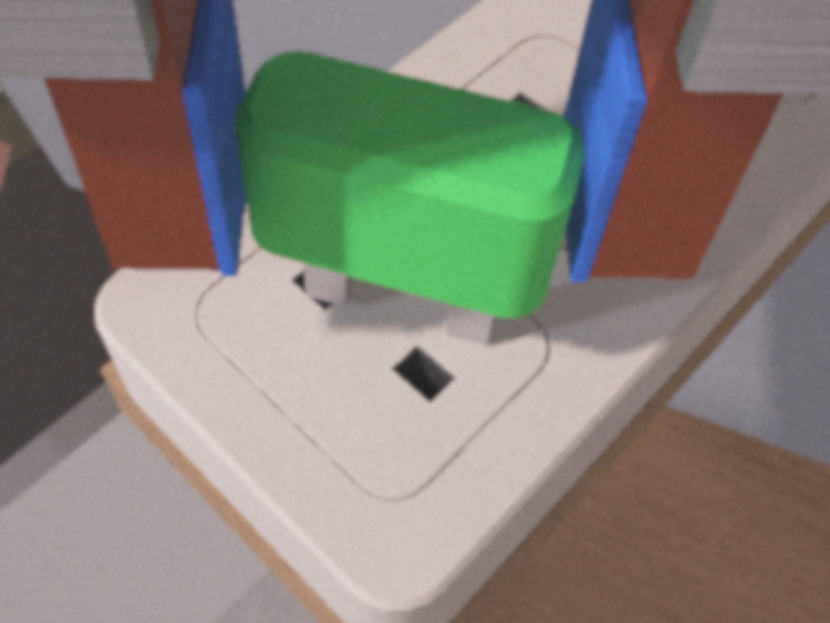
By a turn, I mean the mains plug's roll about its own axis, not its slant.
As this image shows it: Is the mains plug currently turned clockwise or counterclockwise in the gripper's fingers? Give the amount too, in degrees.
Clockwise, 17°

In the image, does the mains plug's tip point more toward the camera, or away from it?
Away

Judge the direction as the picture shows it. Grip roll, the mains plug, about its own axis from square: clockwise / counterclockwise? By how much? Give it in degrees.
Clockwise, 17°
